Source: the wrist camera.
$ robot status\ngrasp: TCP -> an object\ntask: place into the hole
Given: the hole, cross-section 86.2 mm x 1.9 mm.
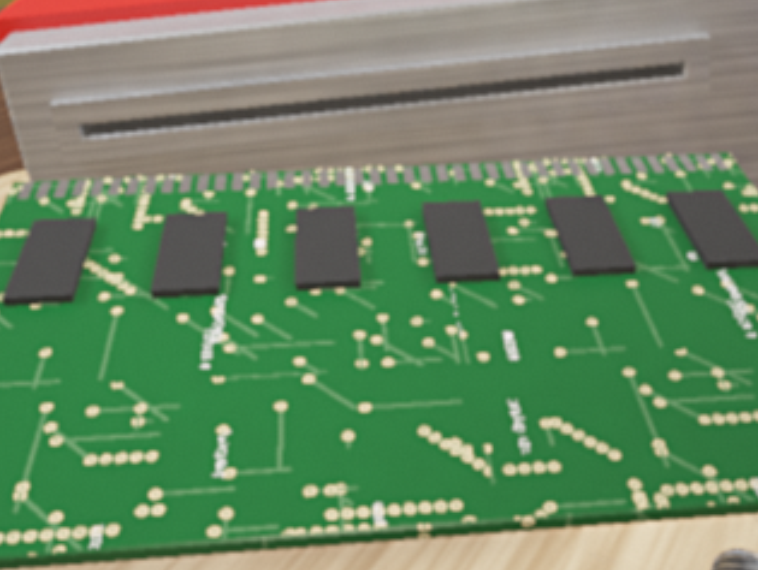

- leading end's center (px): x=382, y=171
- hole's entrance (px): x=382, y=100
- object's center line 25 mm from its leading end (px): x=400, y=300
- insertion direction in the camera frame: [-0.03, -0.40, 0.91]
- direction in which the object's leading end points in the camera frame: [-0.10, -0.50, 0.86]
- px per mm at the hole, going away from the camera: 6.6
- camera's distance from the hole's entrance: 14.5 cm
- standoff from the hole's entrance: 24 mm
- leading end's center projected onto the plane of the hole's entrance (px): x=382, y=100
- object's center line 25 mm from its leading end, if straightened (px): x=383, y=278
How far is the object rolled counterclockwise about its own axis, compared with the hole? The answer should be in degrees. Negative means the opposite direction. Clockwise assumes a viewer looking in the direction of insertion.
-6
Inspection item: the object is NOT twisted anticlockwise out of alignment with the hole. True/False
True
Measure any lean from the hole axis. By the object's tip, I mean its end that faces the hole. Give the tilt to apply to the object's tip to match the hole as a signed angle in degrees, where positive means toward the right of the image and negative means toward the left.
+4°
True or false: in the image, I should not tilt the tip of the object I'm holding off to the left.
True
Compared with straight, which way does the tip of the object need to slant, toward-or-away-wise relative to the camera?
Away from the camera
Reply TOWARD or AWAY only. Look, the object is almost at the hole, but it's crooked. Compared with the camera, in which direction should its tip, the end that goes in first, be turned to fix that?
AWAY
